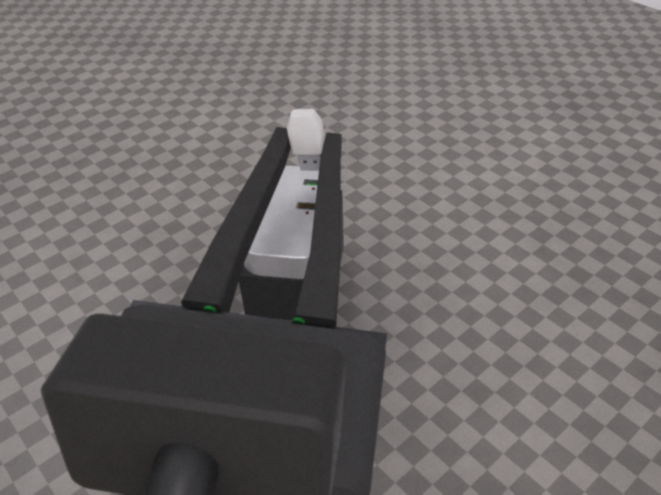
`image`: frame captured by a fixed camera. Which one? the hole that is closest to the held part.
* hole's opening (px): [315, 182]
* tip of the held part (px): [312, 168]
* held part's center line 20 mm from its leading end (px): [306, 136]
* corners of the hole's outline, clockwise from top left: [304, 178], [327, 180], [326, 186], [302, 184]
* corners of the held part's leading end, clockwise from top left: [302, 165], [324, 165], [323, 170], [300, 171]
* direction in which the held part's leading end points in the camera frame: [0.13, 0.72, 0.68]
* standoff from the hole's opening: 10 mm
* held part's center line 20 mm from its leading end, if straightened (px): [310, 136]
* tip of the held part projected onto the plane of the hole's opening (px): [313, 182]
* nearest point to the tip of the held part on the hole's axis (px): [314, 168]
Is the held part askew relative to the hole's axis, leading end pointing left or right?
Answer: right
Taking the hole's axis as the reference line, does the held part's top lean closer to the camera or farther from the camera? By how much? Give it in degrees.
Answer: 1° farther
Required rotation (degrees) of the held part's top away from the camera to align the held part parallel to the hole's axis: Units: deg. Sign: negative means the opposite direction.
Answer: -1
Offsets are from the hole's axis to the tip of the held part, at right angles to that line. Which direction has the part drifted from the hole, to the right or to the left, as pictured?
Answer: It has drifted to the left.
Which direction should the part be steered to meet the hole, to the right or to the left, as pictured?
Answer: It should be steered to the right.
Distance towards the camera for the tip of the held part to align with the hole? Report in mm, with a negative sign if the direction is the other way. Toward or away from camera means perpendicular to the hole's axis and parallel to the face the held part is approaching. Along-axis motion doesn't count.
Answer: 0
